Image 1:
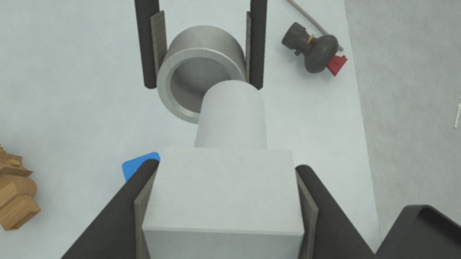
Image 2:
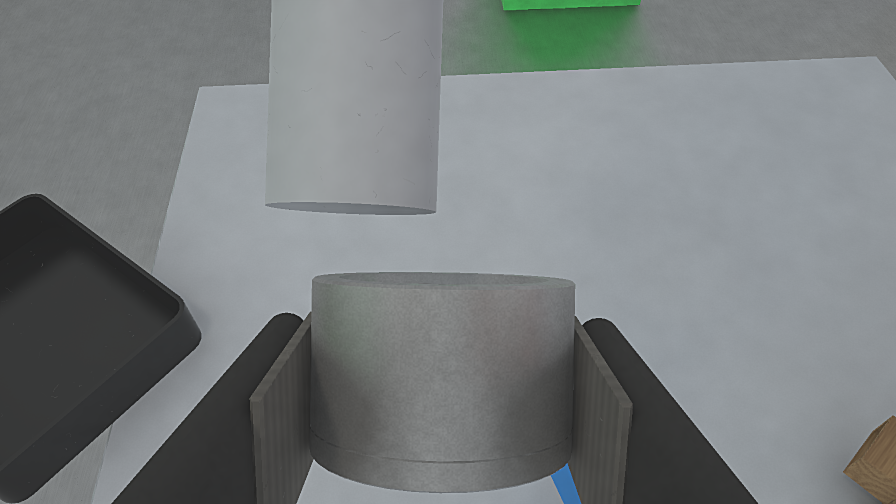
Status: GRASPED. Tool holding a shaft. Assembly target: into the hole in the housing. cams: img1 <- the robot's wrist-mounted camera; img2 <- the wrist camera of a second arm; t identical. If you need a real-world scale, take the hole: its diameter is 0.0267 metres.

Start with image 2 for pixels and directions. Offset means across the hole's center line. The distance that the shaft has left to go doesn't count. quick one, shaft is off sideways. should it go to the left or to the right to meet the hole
to the right

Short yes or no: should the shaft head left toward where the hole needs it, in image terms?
No

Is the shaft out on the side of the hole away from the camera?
Yes

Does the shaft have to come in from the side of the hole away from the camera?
Yes
